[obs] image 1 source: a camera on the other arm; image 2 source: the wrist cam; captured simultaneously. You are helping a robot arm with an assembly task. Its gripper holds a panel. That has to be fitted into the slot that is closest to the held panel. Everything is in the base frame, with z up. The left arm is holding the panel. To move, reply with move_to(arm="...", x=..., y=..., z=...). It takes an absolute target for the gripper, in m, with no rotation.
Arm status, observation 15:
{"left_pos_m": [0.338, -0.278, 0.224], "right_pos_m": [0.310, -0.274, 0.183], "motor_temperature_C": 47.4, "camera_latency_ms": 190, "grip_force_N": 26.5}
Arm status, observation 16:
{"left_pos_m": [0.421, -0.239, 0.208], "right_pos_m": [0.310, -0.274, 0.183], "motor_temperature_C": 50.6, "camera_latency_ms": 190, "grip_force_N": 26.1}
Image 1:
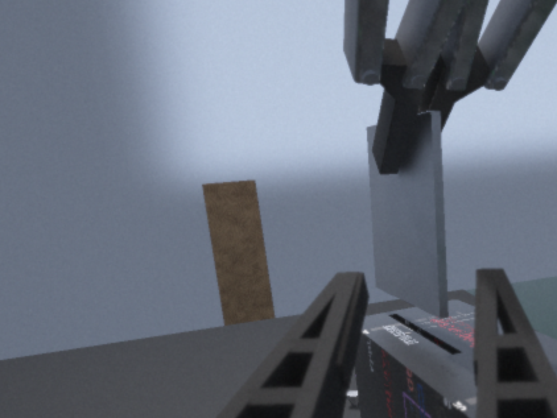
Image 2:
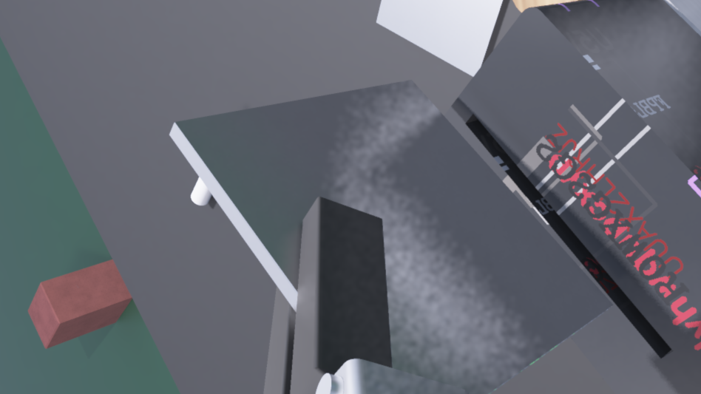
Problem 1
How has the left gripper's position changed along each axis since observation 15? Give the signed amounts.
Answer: [0.083, 0.039, -0.016]
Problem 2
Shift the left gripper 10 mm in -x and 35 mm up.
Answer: move_to(arm="left", x=0.411, y=-0.239, z=0.243)
